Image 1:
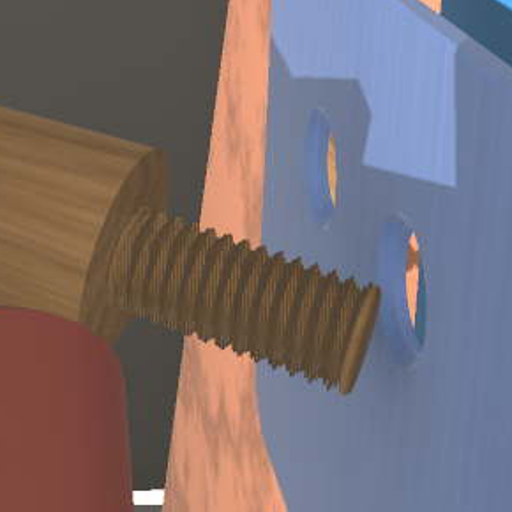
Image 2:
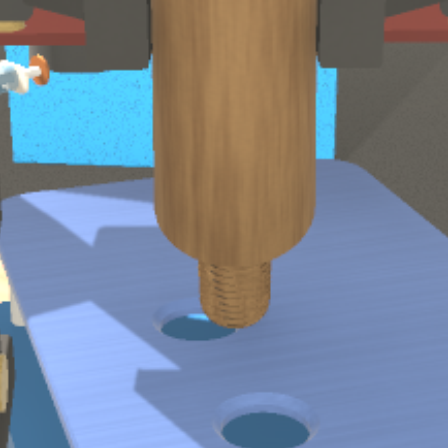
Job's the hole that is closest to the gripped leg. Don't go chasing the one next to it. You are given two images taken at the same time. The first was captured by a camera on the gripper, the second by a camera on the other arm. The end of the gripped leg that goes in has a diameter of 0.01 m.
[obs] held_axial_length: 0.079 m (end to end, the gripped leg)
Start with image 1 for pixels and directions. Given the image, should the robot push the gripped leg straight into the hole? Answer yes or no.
No. Swing the gripped leg's rear end 21 degrees toward the bottom of the picture and 21 degrees toward the viewer, pivoting on its tip. Shift the gripped leg 4.2 mm toward the top of the picture and 3.1 mm toward the viewer. Then push it straight in.
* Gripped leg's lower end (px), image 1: [365, 341]
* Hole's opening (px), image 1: [400, 289]
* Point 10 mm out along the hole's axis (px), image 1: [279, 291]
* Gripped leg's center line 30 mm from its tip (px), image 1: [48, 226]
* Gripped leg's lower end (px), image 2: [234, 300]
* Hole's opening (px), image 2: [198, 318]
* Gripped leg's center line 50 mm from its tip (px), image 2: [233, 38]
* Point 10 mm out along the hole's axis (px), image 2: [197, 253]
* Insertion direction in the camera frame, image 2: [0.03, 0.93, 0.38]
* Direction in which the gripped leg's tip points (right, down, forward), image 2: [0.05, 0.63, 0.78]
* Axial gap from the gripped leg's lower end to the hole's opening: 2.4 mm
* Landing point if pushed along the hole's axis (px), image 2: [234, 315]
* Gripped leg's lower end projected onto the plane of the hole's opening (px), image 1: [393, 341]
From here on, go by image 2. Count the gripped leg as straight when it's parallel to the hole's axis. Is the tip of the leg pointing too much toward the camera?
No
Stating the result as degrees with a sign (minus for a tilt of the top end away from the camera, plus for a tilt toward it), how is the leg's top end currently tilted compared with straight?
+29°
